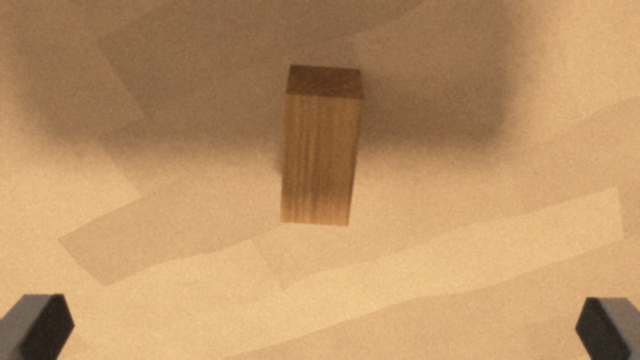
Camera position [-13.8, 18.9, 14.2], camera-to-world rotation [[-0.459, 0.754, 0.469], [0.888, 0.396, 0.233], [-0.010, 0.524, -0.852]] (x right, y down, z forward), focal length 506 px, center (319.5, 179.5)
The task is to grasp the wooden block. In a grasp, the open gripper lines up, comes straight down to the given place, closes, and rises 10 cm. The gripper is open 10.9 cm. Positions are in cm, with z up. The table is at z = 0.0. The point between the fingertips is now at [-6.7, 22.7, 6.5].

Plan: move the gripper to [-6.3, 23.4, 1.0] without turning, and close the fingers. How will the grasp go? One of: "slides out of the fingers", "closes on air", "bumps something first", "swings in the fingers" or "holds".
holds
